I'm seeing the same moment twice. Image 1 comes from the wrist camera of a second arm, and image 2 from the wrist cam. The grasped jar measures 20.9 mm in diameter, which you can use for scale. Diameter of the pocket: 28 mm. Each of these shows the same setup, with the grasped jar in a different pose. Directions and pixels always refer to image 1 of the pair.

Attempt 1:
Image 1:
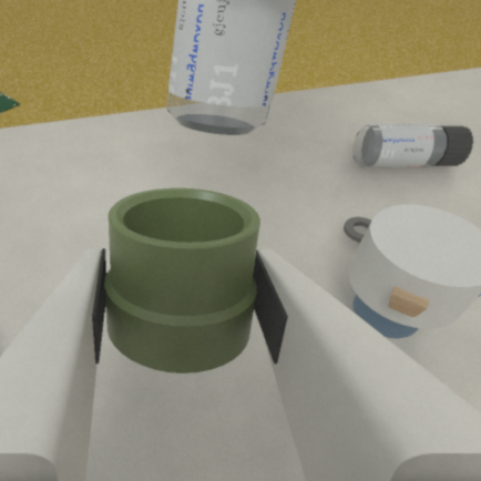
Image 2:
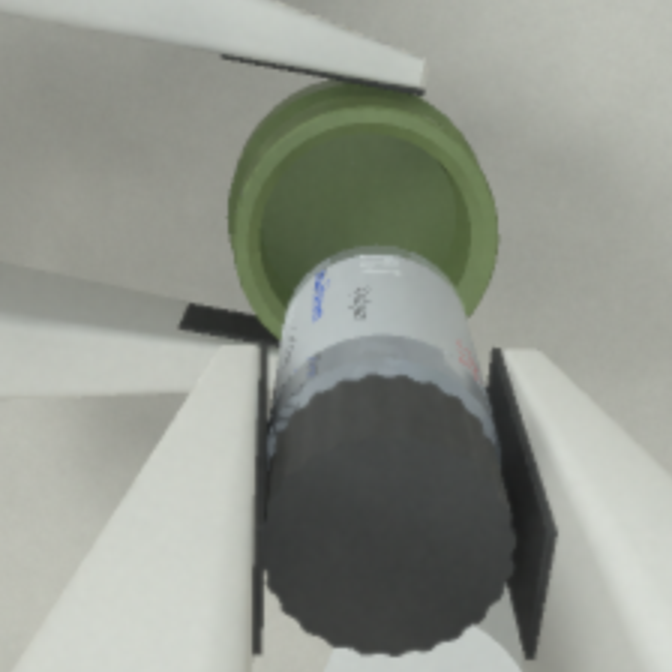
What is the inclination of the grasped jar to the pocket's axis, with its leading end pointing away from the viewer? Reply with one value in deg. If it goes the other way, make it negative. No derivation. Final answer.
2
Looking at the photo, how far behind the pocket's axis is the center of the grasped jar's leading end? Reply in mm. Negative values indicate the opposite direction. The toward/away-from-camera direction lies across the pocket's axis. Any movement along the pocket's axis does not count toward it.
1.6
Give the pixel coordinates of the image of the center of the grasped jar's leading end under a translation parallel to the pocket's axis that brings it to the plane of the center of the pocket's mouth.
(207, 211)
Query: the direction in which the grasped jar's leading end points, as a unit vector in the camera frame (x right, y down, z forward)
[-0.08, 0.85, 0.53]

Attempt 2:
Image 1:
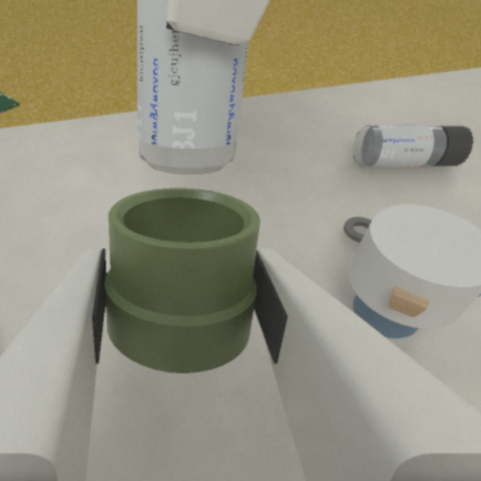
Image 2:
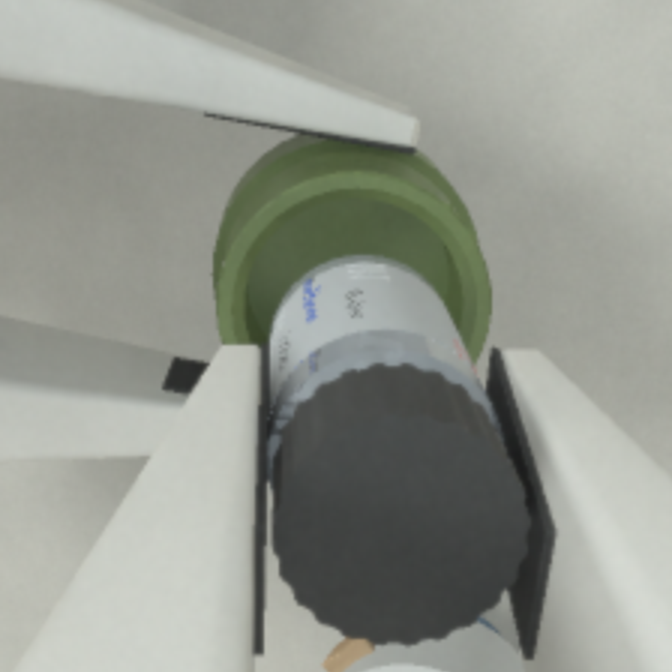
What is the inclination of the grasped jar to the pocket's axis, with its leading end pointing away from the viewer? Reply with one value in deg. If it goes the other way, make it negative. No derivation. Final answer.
0
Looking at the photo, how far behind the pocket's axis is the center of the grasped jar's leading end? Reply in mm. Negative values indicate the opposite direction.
0.0
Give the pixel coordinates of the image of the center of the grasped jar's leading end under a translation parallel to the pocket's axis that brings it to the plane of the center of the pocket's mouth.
(183, 212)
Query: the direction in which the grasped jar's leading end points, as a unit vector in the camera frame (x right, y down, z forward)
[0.00, 0.87, 0.49]

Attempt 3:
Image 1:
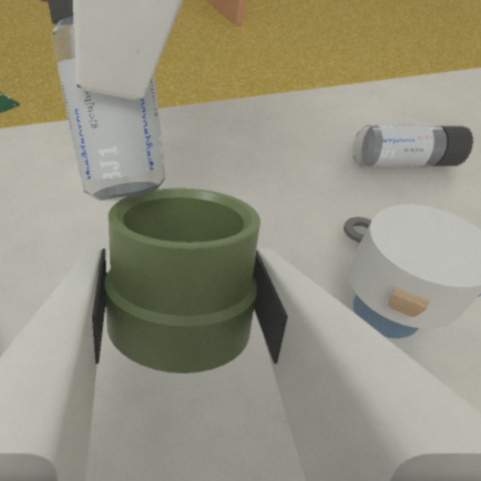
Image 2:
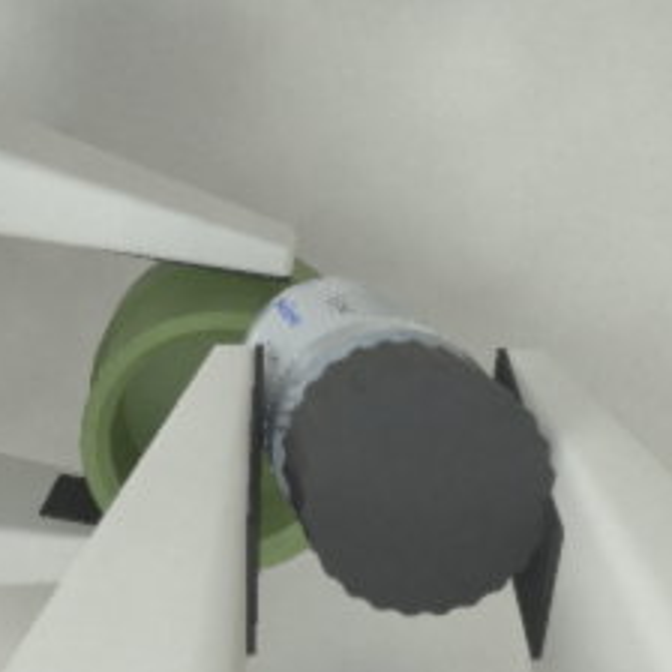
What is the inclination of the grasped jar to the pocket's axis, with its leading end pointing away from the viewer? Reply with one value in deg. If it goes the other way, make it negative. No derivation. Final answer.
-5
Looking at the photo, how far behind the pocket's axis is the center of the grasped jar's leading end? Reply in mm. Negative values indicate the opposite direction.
10.0
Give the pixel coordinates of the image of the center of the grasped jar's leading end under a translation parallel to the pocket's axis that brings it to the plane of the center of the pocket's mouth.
(125, 196)
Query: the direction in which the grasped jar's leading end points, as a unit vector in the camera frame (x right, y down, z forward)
[0.14, 0.90, 0.40]

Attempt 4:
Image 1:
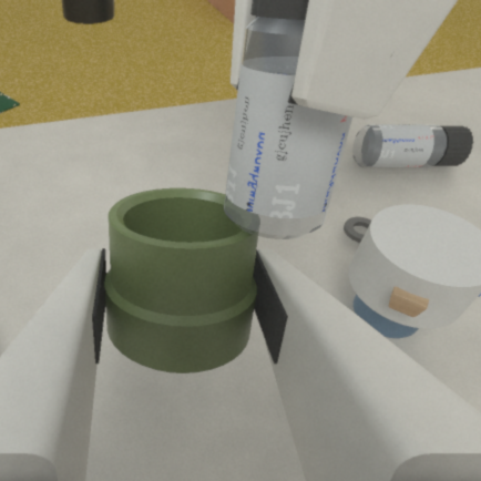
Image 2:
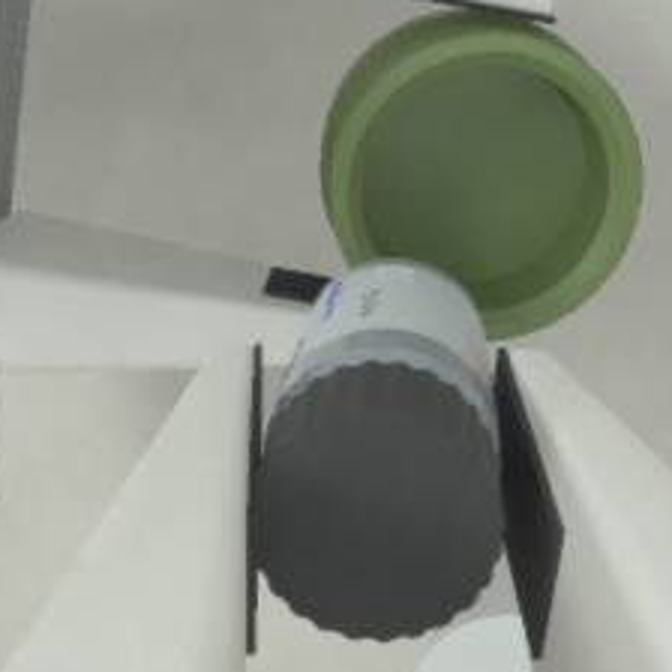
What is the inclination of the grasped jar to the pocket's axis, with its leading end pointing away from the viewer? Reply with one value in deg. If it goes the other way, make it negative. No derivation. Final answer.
4
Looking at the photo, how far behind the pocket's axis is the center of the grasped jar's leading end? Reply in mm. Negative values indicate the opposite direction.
-2.6
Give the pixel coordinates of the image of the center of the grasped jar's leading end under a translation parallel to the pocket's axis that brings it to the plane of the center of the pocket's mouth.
(270, 224)
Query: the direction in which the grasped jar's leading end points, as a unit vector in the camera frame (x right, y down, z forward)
[0.00, 0.83, 0.56]

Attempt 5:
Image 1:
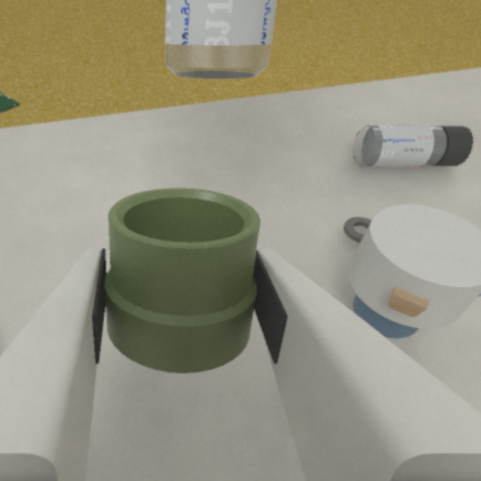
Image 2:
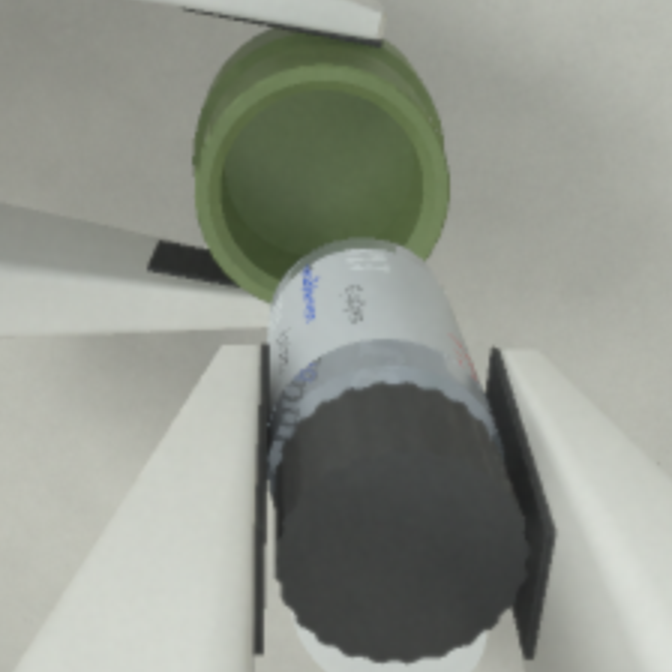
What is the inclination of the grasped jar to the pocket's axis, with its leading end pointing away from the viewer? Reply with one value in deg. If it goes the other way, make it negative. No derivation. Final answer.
-1
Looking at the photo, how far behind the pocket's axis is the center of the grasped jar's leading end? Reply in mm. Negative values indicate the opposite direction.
5.2
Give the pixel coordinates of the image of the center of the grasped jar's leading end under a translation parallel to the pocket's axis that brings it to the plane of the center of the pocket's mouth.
(205, 205)
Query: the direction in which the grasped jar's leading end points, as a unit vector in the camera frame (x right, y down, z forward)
[0.00, 0.87, 0.48]

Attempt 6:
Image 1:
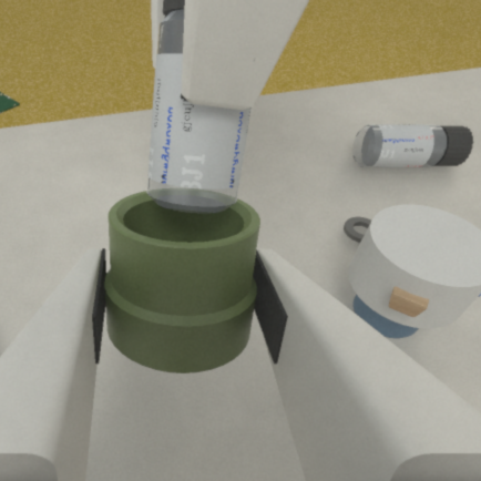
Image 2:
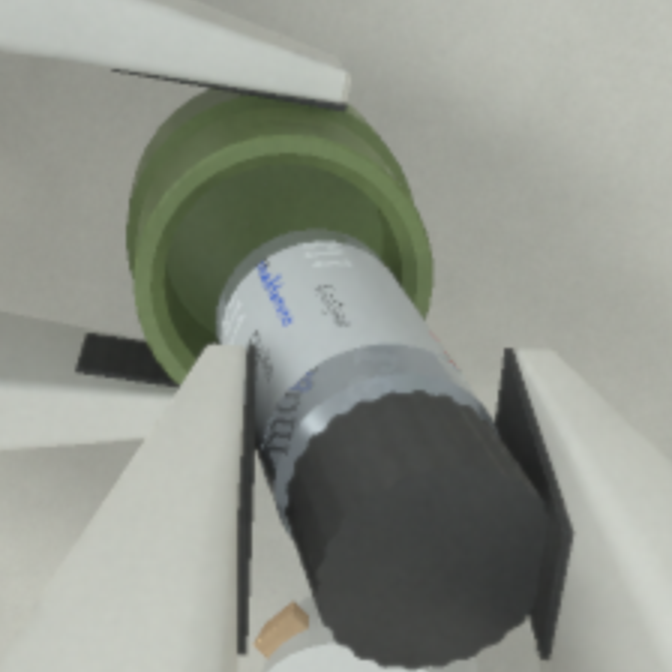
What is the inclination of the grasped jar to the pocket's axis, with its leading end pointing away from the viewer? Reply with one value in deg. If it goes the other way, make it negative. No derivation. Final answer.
-8
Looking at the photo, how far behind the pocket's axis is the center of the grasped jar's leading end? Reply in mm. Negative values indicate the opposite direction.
2.6
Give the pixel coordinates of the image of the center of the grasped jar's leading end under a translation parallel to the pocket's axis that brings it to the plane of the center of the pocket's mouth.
(190, 208)
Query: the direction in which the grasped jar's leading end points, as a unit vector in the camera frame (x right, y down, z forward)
[-0.07, 0.92, 0.38]
